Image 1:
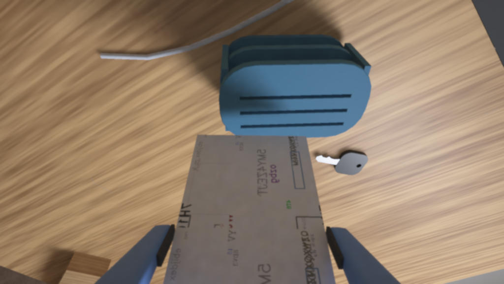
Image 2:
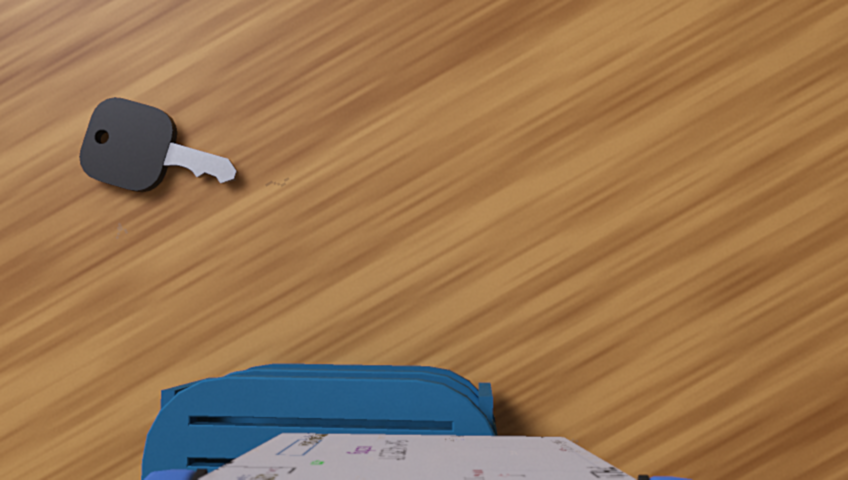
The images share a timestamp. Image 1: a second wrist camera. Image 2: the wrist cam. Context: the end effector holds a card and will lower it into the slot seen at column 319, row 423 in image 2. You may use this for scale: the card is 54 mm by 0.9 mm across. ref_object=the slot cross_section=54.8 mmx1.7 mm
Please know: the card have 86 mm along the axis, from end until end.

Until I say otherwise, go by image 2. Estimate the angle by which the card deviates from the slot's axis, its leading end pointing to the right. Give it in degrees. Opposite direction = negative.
-4
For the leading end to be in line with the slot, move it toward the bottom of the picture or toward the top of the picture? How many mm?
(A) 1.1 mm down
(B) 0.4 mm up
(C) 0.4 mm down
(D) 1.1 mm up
D
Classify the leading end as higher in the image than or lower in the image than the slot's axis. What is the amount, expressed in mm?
lower, 1.1 mm
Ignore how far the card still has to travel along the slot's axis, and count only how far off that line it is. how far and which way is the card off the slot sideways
22.0 mm right
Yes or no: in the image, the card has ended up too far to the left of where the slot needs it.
No
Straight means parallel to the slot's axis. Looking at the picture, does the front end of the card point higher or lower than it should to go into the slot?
lower
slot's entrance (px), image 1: x=292, y=125
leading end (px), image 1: x=251, y=135
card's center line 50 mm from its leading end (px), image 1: x=250, y=227
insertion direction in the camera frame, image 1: [-0.06, -0.64, 0.76]
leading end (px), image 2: x=423, y=437
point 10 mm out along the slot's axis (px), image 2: x=308, y=431
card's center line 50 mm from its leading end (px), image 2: x=422, y=478
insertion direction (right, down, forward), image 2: [0.07, 0.09, 0.99]
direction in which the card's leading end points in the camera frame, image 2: [0.00, 0.15, 0.99]
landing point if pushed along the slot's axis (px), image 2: x=426, y=430
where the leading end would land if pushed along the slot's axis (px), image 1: x=250, y=125
